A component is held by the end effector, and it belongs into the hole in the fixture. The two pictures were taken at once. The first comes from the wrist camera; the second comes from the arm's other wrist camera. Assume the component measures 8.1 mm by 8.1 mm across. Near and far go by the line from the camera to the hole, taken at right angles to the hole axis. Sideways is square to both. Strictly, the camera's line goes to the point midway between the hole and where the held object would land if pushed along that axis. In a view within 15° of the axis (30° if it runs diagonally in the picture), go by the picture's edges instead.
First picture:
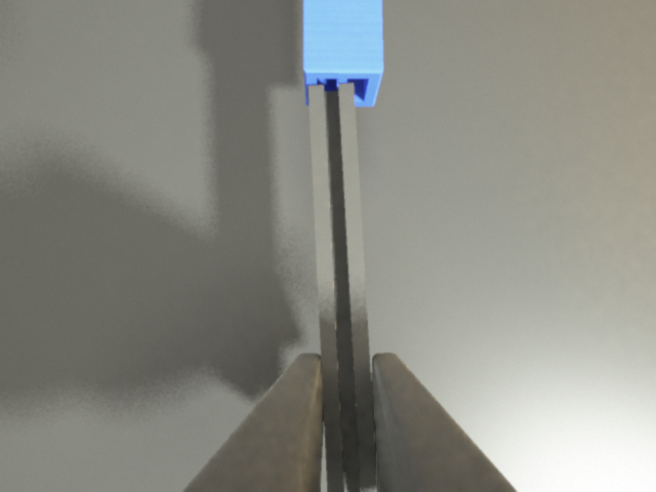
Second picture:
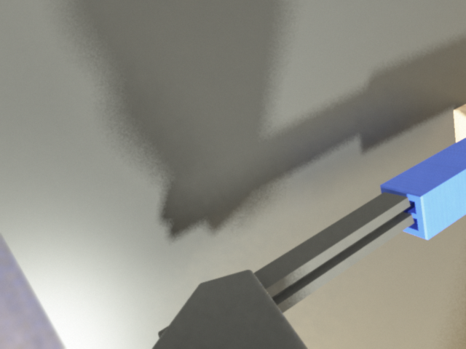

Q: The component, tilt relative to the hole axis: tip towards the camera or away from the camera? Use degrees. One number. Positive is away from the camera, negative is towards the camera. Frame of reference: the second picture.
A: -2
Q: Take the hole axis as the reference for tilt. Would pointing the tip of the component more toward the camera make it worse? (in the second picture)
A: Yes
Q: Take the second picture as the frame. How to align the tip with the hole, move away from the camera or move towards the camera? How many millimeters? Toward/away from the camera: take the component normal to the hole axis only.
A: away, 1 mm
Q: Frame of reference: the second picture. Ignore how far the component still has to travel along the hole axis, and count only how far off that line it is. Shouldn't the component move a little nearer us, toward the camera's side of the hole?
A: No
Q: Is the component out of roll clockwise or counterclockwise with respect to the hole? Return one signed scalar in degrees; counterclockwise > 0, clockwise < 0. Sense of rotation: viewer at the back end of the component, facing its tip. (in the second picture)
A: 3
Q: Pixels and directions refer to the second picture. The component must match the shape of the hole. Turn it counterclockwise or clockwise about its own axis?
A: clockwise
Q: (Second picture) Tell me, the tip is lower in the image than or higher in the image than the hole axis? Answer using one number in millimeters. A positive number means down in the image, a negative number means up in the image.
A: -2
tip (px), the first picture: (331, 93)
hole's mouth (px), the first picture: (341, 90)
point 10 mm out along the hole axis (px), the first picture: (342, 142)
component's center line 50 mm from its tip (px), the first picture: (346, 366)
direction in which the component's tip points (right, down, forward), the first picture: [-0.05, -0.99, 0.12]
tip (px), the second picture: (399, 206)
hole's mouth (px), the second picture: (402, 212)
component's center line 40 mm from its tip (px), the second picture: (286, 280)
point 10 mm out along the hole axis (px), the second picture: (377, 227)
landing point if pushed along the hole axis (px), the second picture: (400, 206)
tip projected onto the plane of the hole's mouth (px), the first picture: (331, 91)
